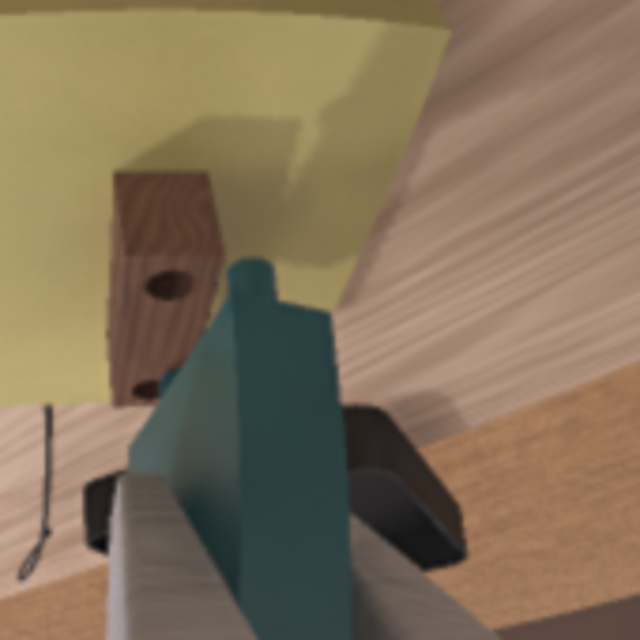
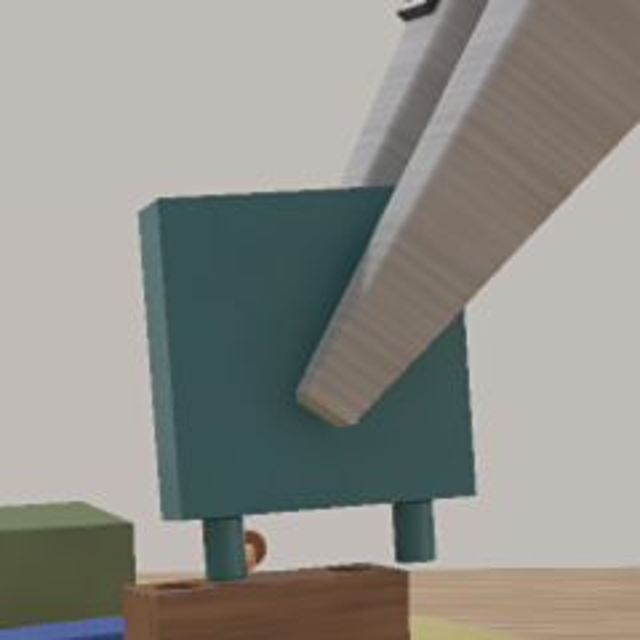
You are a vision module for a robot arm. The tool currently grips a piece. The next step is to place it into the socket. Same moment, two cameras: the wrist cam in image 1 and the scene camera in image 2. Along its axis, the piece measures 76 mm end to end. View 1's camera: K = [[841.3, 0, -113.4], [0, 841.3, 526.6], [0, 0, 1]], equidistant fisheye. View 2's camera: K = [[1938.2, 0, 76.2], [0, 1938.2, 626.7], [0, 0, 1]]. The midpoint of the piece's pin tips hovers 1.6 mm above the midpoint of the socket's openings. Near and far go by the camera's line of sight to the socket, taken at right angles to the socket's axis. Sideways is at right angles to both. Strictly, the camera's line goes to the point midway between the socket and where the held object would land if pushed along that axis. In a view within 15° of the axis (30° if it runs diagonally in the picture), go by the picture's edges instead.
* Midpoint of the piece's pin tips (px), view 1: [212, 328]
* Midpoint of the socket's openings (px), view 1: [161, 343]
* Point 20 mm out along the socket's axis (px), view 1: [170, 435]
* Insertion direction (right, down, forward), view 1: [0.05, -0.95, 0.31]
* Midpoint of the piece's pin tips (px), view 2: [322, 570]
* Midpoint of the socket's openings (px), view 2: [266, 577]
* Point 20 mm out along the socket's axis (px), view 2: [263, 481]
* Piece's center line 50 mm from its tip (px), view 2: [305, 325]
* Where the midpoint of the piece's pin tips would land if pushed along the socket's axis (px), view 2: [322, 578]
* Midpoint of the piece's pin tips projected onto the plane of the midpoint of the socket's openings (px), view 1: [211, 321]
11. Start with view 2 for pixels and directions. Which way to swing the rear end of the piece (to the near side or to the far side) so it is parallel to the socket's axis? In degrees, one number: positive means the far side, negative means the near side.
-4
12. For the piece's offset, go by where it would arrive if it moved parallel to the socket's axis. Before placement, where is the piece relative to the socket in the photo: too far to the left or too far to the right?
It's too far to the right.
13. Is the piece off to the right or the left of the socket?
It's off to the right.
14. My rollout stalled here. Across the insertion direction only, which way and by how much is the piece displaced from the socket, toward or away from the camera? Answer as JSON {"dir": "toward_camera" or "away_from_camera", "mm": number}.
{"dir": "toward_camera", "mm": 4.1}
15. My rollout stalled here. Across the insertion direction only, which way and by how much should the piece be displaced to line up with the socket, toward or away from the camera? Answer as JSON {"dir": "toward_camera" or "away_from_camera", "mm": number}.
{"dir": "away_from_camera", "mm": 4.1}
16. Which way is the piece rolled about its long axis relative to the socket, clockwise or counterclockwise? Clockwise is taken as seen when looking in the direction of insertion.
Clockwise
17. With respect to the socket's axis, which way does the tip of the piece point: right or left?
Right
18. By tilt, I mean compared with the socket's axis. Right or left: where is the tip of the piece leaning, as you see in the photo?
right
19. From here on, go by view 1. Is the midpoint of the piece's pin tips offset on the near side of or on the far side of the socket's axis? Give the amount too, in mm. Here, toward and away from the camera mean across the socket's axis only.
Near side, 6.4 mm
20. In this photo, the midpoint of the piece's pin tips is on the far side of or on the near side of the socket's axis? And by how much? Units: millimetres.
Near side, 6.4 mm
